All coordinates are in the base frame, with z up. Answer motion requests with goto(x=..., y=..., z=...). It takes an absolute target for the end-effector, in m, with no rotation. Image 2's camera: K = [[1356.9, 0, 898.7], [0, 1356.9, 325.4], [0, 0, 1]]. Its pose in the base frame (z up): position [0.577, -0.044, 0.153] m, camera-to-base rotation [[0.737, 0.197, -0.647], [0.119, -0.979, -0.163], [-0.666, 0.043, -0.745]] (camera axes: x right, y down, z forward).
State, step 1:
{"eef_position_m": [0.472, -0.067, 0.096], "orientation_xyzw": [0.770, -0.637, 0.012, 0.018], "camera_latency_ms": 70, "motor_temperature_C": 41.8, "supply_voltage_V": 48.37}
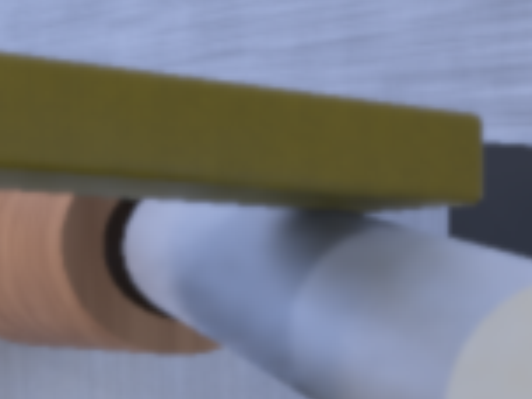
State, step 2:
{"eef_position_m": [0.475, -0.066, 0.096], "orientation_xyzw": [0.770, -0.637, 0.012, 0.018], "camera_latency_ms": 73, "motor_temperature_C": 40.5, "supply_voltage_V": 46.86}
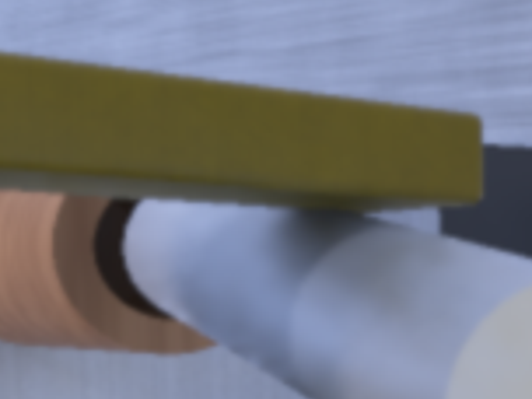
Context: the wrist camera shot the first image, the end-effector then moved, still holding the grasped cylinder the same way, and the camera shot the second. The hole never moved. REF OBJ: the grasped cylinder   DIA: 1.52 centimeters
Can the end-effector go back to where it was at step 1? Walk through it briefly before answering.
Now at [0.475, -0.066, 0.096]
Move by [-0.003, -0.001, 0.000]
x: 0.475 - 0.003 = 0.472
y: -0.066 - 0.001 = -0.067
z: 0.096 + 0.000 = 0.096
Answer: goto(x=0.472, y=-0.067, z=0.096)
